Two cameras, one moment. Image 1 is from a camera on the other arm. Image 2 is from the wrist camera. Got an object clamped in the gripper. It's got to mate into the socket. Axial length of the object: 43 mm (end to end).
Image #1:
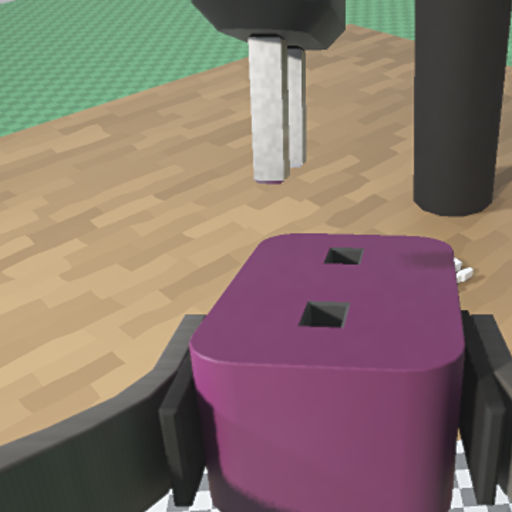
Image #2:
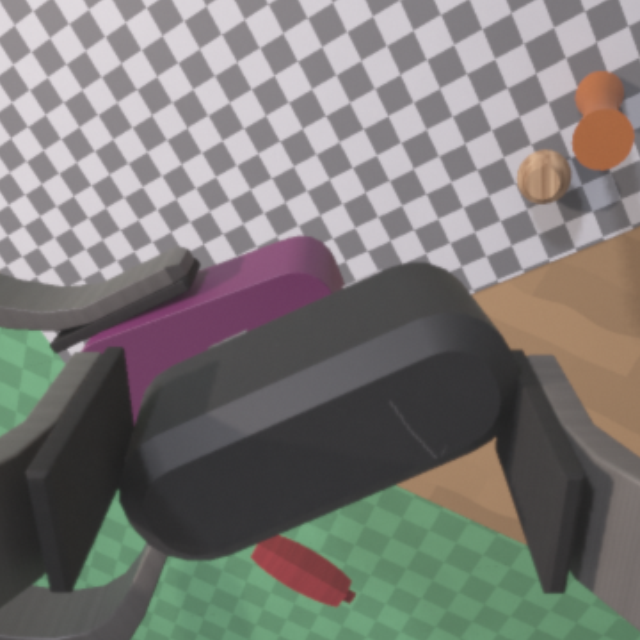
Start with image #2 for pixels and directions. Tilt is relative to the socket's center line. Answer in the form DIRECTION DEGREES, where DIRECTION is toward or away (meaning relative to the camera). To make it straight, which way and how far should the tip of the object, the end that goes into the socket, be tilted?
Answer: toward 2.6
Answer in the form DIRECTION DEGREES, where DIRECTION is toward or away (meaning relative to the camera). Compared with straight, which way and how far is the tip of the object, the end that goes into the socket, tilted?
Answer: away 2.6
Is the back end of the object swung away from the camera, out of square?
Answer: No
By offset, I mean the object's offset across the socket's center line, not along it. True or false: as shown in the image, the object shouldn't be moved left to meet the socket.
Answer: False
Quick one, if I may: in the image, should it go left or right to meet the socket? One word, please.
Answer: left
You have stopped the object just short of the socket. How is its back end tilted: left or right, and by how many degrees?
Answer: Right, 5.0°
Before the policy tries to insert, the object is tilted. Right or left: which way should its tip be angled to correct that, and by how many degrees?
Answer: Right, 5.0 degrees
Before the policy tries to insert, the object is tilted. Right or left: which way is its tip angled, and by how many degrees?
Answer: Left, 5.0 degrees
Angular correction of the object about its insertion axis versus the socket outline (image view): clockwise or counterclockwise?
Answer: clockwise
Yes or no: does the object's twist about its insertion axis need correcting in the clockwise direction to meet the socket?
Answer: Yes
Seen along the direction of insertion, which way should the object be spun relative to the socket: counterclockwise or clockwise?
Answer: It should be spun clockwise.
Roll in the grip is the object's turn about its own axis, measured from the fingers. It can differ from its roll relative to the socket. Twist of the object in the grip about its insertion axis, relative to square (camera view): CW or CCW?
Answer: CCW
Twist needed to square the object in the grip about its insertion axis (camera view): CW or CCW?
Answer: CW
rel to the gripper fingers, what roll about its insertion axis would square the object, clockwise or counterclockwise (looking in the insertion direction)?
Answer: clockwise
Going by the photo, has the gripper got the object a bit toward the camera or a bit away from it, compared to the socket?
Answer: A bit toward the camera, 18.1 mm.
